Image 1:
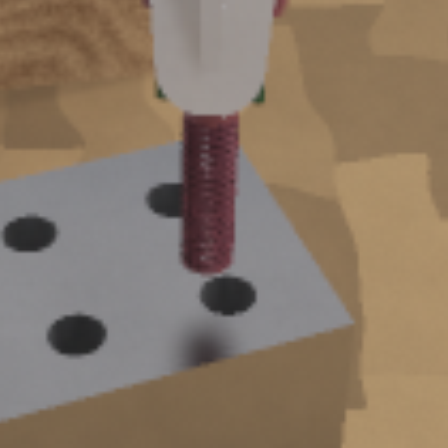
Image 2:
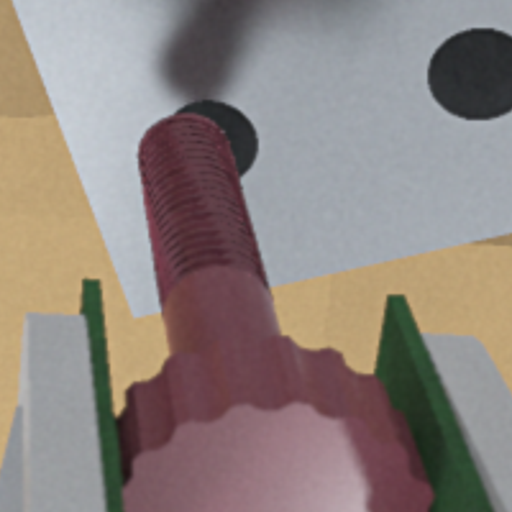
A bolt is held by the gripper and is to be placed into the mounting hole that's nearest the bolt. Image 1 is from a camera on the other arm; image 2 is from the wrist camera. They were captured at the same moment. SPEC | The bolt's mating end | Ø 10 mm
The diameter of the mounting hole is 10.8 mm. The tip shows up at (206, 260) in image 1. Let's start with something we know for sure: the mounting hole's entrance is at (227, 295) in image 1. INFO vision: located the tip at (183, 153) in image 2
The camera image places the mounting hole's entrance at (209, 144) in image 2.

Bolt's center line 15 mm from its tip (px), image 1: (208, 190)
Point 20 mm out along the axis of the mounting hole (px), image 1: (229, 214)
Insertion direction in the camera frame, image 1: [-0.04, 0.72, 0.69]
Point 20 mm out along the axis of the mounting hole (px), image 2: (202, 230)
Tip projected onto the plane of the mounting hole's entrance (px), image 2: (188, 109)
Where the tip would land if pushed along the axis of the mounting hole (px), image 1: (206, 304)

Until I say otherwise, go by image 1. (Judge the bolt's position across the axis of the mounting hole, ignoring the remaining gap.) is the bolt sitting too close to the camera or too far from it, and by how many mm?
too close to the camera, 2.7 mm

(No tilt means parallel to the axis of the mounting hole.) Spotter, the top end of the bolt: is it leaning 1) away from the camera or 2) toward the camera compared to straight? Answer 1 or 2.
1

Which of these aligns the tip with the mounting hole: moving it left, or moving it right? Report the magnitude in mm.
4.0 mm right

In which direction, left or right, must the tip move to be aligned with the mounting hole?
Right

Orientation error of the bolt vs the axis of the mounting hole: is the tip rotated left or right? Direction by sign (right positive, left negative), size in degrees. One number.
-1

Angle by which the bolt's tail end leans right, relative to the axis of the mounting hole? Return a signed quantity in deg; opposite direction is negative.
1

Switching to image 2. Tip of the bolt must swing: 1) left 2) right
2

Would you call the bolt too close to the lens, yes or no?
Yes

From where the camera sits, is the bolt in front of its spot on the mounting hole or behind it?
in front
